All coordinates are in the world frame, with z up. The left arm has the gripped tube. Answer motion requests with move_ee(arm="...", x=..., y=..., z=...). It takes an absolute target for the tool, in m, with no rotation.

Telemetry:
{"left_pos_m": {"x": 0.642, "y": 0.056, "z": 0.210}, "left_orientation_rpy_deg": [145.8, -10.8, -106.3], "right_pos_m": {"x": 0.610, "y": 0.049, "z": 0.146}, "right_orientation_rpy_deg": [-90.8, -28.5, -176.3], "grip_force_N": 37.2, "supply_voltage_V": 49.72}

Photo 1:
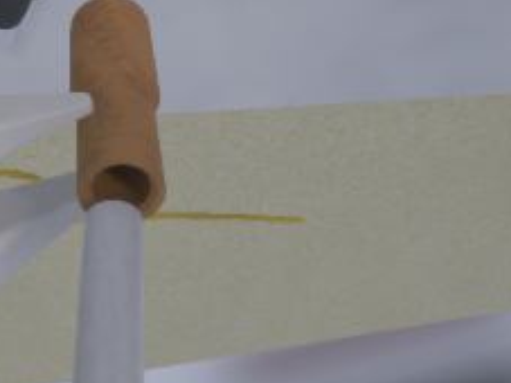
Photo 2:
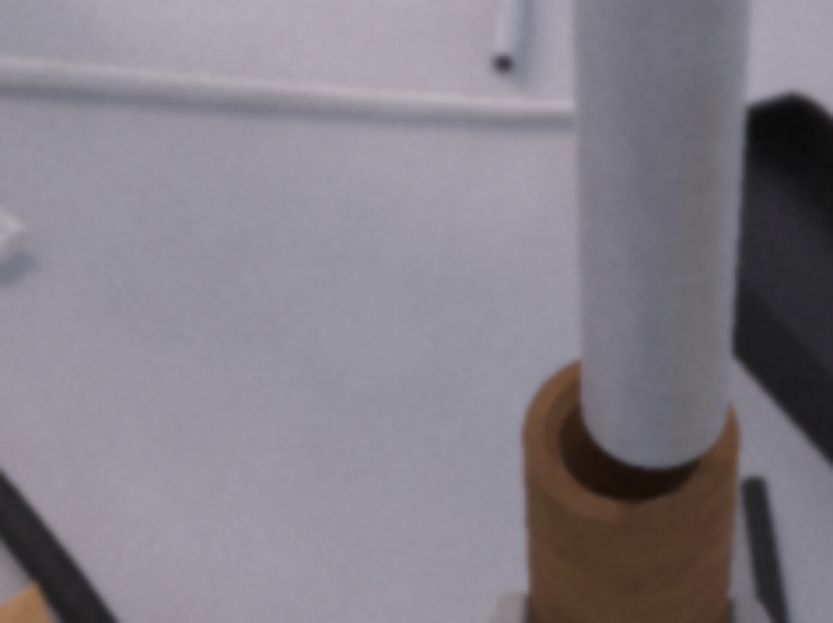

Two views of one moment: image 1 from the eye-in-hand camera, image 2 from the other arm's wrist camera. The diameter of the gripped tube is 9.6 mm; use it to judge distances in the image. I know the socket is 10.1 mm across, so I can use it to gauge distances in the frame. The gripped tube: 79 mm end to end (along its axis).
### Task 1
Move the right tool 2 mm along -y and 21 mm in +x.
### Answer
move_ee(arm="right", x=0.631, y=0.047, z=0.146)
